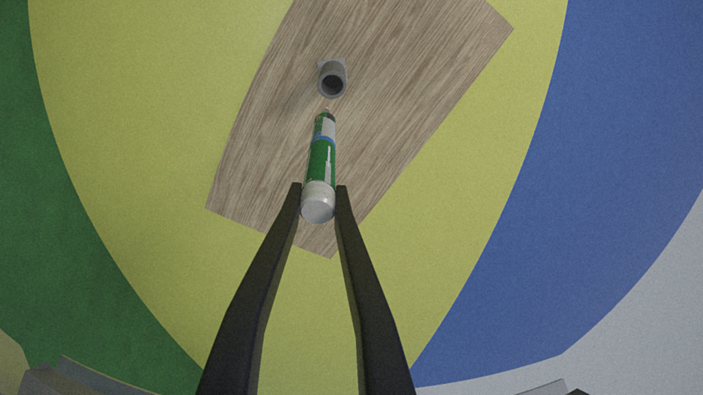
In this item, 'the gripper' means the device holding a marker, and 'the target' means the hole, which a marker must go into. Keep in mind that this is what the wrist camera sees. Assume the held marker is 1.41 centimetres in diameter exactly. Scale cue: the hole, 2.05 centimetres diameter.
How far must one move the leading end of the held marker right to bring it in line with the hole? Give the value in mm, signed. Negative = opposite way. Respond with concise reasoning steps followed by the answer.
Leading end at x=326, y=107, hole at x=331, y=85
Gap along the axis ≈ 61.5 mm
Pushed straight in, it lands at x=328, y=86
Its miss has a component of 2.9 px left
Scale that way ≈ 1.07 px/mm
Offset = 2.9 / 1.07 = 2.7 mm
Answer: 2.7
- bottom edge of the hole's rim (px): x=332, y=95
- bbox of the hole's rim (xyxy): [320, 74, 342, 95]
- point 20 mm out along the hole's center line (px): x=331, y=91
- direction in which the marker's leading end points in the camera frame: [-0.04, -0.60, 0.80]
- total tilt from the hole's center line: 0 degrees
